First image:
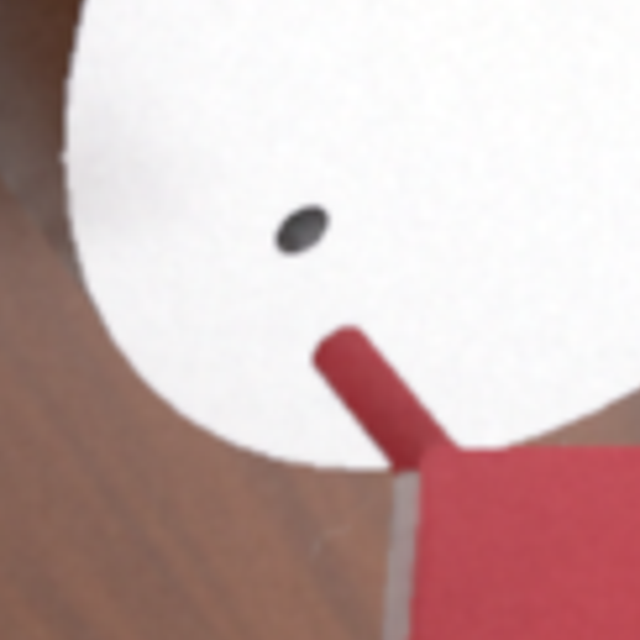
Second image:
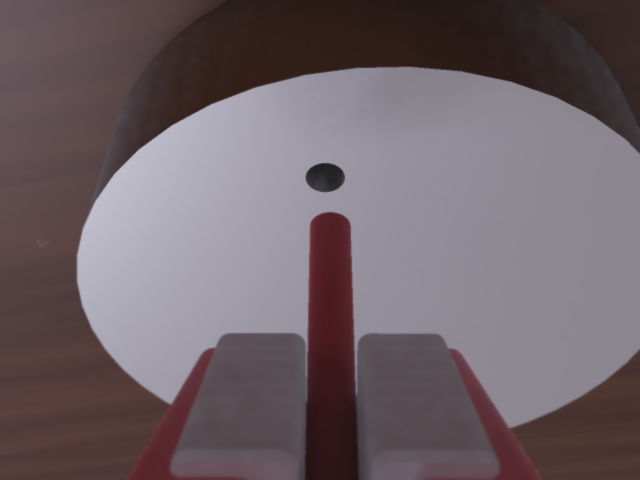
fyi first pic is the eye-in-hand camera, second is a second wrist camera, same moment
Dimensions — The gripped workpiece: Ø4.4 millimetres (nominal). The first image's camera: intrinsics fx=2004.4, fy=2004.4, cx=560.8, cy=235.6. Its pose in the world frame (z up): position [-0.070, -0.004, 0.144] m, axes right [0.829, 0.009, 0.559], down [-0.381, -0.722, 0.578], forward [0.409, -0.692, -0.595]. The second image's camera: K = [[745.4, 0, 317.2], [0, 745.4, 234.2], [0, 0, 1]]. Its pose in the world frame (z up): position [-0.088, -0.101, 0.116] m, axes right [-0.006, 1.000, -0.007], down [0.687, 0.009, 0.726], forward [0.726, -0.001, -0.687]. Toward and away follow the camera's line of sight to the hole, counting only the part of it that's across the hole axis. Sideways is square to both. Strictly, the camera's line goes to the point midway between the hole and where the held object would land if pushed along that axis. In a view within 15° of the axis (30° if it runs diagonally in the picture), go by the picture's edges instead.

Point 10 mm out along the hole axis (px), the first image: (374, 316)
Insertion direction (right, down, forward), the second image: [0.01, -0.73, 0.69]
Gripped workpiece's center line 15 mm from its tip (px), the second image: (330, 343)
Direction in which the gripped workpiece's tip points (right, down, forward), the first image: [-0.56, -0.58, 0.60]
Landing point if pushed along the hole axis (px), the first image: (254, 245)
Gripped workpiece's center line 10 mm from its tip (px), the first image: (416, 446)
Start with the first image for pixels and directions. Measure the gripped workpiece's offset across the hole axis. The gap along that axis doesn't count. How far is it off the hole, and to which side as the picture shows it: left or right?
3.2 mm to the left
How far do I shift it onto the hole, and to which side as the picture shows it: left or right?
3.2 mm to the right
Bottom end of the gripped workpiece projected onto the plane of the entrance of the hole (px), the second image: (329, 154)
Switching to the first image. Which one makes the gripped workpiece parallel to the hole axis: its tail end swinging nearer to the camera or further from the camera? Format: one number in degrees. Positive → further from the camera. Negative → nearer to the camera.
0.0
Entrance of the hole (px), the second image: (325, 177)
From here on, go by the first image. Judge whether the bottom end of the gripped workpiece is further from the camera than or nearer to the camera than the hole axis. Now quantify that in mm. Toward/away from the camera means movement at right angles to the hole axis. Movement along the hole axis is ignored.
Nearer, 1.9 mm
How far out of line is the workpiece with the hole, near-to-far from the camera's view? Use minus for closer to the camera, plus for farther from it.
-1.9 mm
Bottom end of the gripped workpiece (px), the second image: (330, 226)
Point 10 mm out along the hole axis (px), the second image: (325, 238)
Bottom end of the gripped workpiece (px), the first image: (338, 349)
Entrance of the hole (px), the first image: (302, 230)
